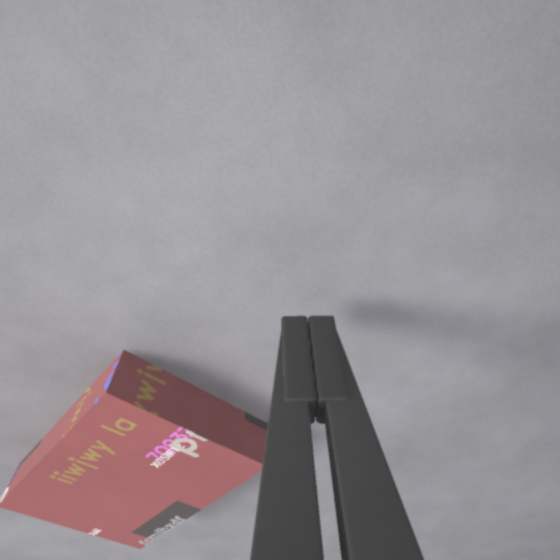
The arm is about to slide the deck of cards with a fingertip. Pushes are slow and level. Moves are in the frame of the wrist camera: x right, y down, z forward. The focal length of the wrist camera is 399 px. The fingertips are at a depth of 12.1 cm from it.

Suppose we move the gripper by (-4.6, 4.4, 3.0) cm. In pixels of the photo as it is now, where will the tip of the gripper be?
(180, 433)

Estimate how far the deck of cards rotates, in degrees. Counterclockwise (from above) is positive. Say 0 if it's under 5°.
0

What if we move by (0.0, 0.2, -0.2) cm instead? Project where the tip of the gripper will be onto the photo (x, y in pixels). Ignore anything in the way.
(307, 333)
